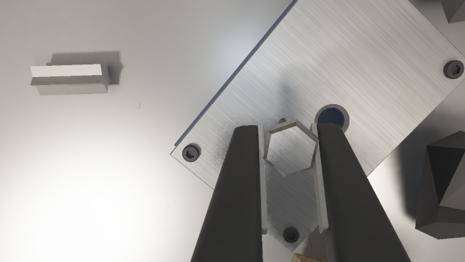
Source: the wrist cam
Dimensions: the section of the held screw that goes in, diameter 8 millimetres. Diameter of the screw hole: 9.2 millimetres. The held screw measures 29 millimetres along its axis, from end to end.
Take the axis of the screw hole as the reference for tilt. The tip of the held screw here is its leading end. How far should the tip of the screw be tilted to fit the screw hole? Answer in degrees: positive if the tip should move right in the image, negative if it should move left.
-4°

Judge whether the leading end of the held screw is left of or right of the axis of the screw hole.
left

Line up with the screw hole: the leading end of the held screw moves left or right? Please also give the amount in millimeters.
right, 16 mm

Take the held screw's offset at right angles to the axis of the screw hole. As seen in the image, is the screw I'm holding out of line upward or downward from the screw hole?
downward

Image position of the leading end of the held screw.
(287,128)

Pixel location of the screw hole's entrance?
(331,121)

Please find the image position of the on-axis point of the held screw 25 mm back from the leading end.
(290,147)

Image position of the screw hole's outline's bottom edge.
(331,134)

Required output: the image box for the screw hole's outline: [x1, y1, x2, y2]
[318, 108, 345, 134]

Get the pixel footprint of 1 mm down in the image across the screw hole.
2.9

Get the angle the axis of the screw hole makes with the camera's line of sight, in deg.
15°

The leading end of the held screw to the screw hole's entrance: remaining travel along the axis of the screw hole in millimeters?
8 mm

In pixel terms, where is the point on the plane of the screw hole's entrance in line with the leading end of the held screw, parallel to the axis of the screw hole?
(284,124)

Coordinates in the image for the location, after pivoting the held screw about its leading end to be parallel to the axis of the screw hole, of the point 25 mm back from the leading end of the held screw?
(297,145)
